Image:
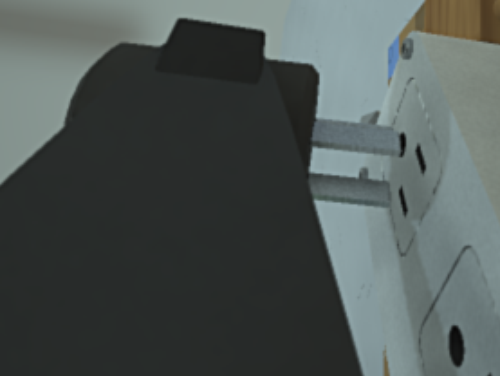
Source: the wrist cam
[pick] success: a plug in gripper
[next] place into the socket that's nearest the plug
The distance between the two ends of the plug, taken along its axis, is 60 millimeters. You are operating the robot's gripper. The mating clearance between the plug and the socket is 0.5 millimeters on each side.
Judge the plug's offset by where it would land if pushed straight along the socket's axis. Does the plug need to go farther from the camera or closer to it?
Farther from the camera, by 5 mm.

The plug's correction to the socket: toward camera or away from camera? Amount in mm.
Away from camera, 5 mm.

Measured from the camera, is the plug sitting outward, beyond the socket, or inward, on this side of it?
Inward

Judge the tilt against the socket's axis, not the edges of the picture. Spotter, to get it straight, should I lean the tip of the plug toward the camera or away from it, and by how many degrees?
Away from the camera, 11°

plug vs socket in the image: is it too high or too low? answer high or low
high
